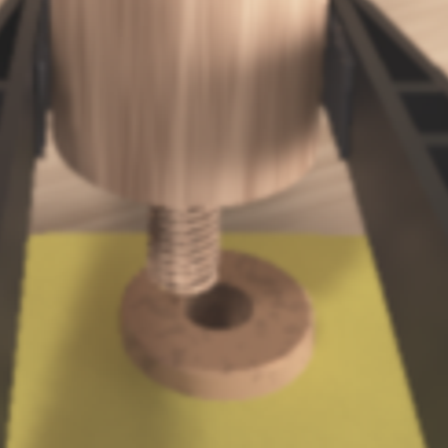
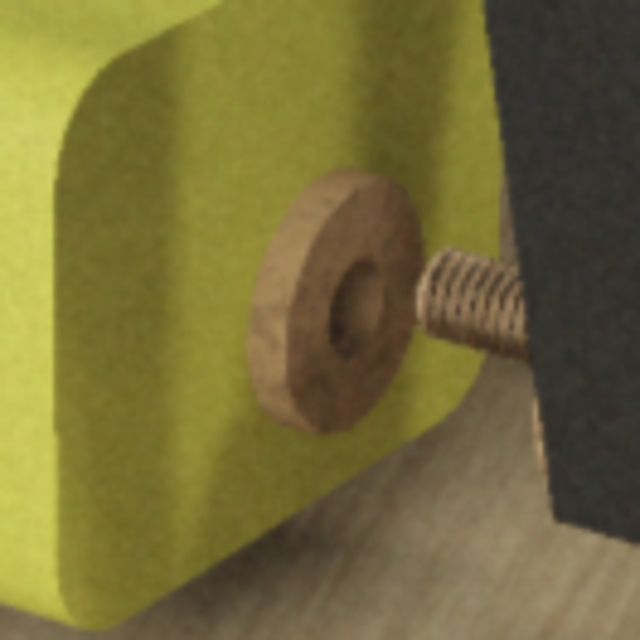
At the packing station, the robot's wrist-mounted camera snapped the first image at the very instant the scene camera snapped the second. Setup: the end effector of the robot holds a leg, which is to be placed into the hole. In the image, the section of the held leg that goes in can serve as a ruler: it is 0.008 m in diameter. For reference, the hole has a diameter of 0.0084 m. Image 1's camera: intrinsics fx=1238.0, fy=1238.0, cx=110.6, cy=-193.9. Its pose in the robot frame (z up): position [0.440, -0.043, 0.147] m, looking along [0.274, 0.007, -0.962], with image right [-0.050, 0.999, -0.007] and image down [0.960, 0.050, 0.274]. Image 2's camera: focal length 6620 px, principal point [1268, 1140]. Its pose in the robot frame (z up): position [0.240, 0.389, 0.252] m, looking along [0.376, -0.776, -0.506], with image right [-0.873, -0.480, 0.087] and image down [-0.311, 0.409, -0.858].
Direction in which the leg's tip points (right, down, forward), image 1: [0.00, 0.96, 0.27]
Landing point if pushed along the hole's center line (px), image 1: [181, 314]
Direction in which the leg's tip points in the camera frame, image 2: [-0.90, -0.29, 0.34]

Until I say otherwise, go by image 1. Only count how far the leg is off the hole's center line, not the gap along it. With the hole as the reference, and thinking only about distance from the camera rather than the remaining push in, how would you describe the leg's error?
Closer to the camera than the target

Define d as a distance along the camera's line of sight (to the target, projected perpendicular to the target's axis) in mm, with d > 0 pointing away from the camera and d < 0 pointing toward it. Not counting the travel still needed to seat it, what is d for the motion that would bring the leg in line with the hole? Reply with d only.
1.8
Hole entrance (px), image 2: [356, 308]
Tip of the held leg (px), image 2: [440, 291]
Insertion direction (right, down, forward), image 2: [-0.90, -0.29, 0.34]
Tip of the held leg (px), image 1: [182, 272]

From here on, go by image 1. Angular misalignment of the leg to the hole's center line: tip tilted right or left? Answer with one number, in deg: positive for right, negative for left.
0

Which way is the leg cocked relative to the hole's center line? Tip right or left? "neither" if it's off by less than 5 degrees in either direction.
neither
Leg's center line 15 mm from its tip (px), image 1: [184, 152]
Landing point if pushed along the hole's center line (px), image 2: [383, 275]
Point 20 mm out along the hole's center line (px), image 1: [221, 149]
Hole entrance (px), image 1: [216, 305]
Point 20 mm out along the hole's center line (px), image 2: [564, 368]

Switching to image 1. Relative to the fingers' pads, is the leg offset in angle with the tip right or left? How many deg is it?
0 degrees

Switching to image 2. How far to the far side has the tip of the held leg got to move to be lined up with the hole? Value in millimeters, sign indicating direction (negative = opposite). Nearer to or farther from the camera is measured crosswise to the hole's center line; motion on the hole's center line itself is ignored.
-2.9

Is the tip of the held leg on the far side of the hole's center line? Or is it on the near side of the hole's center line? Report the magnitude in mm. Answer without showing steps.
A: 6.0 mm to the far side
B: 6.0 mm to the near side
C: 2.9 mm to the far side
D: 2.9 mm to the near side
C
